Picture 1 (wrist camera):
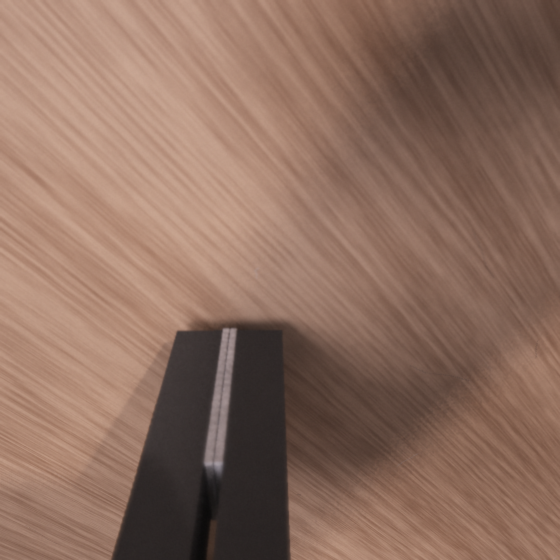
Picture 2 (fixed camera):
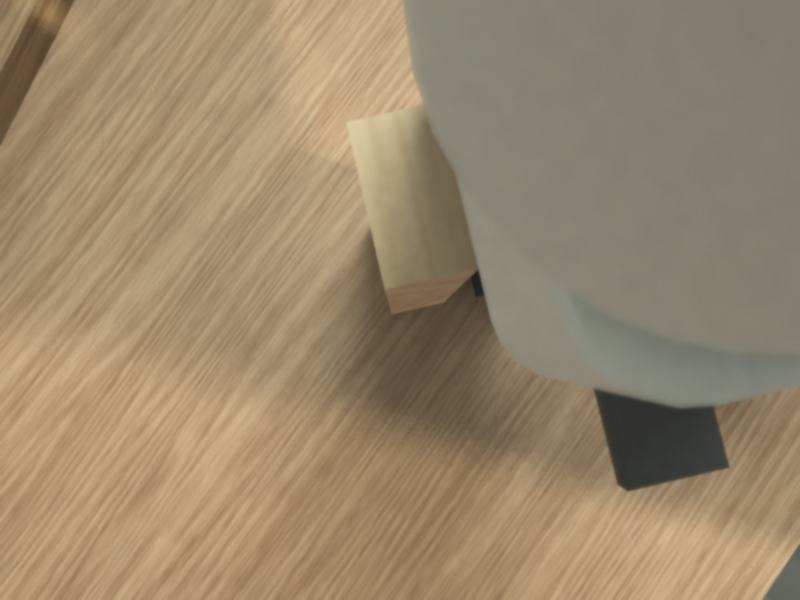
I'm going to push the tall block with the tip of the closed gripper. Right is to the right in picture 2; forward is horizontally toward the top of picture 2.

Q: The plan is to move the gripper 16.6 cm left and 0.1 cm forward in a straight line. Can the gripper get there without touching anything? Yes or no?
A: No
